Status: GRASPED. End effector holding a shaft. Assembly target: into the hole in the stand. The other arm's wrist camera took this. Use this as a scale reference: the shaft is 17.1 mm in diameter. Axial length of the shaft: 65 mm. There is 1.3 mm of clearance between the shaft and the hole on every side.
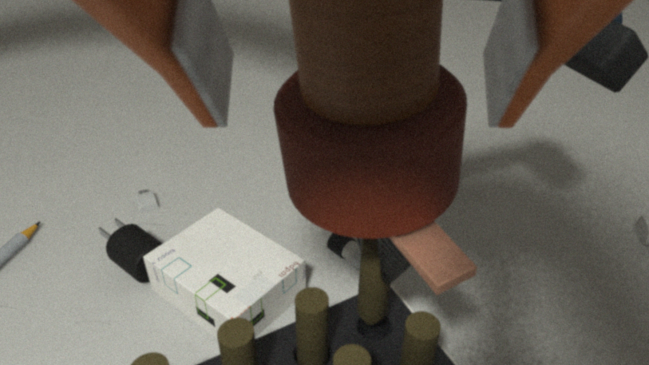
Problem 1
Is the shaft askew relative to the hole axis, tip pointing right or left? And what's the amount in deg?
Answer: Left, 1°
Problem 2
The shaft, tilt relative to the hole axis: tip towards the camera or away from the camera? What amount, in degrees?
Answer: Away, 1°
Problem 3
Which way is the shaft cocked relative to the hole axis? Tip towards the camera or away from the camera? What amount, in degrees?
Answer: Away, 1°
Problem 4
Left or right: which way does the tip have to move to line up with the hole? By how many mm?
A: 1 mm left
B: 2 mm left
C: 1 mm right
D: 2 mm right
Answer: D
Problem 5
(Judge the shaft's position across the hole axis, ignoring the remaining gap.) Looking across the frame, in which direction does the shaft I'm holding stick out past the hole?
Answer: To the left.
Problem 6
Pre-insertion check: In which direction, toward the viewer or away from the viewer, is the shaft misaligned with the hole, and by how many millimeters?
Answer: Toward the viewer, 2 mm
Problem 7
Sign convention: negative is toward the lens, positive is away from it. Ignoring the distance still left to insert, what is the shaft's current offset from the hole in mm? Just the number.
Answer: -2
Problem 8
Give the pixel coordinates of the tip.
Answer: (370, 320)
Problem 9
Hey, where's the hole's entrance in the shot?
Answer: (374, 324)
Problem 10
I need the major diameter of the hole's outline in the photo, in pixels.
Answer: 34 px
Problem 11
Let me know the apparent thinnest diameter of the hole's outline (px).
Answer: 27 px
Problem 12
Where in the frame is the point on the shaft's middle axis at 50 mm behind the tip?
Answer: (377, 260)
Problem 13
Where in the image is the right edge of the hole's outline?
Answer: (391, 325)
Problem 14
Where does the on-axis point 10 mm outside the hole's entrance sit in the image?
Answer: (375, 312)
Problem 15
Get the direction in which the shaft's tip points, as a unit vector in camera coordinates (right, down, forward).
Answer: [-0.06, 0.78, 0.62]
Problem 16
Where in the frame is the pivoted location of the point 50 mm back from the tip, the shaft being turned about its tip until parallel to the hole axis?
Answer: (376, 258)
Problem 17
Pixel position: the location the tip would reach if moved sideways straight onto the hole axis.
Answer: (374, 318)
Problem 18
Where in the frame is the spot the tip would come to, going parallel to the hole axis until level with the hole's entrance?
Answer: (370, 326)
